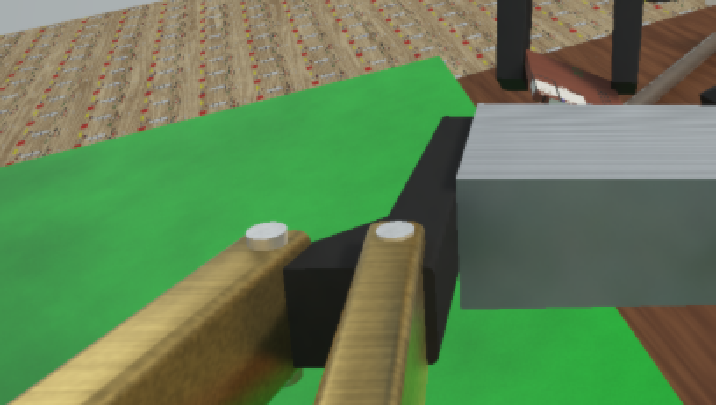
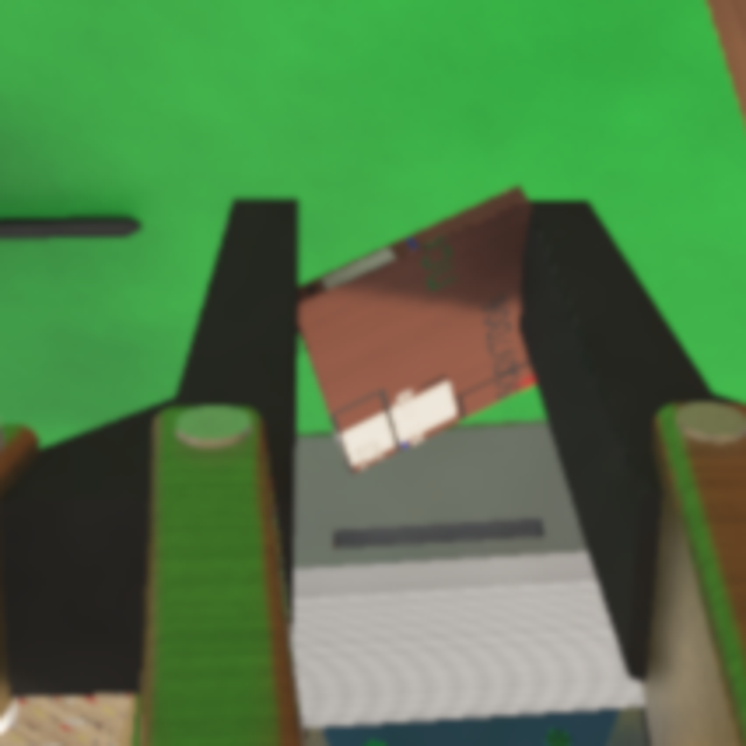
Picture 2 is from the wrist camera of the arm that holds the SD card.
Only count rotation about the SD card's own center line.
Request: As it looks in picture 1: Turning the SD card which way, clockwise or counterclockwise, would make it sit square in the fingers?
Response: Counterclockwise
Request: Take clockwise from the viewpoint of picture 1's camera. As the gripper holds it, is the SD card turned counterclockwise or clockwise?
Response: Clockwise
